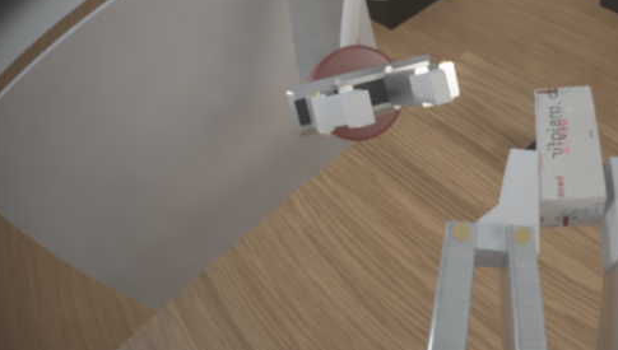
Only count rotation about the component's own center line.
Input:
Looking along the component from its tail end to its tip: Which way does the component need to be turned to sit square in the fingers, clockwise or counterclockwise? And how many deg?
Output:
14° clockwise
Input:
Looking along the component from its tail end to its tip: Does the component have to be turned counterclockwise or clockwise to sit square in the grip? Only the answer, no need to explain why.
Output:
clockwise
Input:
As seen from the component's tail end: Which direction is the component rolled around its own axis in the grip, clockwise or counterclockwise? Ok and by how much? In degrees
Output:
14° counterclockwise
